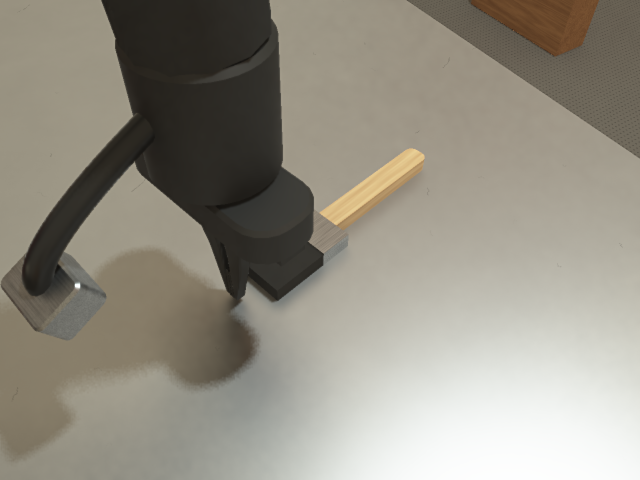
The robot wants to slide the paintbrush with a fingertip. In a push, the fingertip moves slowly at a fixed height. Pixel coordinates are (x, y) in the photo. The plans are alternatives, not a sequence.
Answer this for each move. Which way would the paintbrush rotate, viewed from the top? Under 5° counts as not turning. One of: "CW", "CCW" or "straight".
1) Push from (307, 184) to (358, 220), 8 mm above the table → CW
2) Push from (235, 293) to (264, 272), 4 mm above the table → straight
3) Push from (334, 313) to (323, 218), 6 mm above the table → CW
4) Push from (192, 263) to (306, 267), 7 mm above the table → CCW
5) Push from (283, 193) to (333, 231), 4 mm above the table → CCW
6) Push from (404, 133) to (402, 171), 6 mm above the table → CW
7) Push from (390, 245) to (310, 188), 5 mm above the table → CCW
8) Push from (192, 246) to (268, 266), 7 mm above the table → CCW
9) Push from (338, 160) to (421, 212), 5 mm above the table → CW
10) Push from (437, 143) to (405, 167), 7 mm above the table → straight
